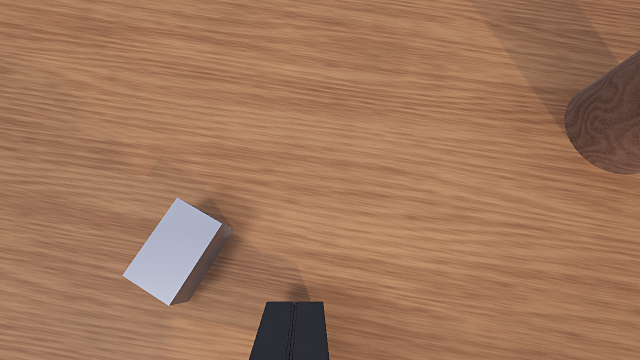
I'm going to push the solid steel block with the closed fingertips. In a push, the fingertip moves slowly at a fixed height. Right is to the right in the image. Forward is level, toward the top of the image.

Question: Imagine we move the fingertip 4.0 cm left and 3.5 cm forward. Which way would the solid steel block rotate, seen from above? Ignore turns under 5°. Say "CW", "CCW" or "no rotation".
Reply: CCW

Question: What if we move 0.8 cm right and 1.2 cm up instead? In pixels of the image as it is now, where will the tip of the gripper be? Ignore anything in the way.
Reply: [316, 323]

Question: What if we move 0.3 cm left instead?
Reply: [286, 318]

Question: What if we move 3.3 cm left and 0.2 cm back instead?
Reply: [210, 324]
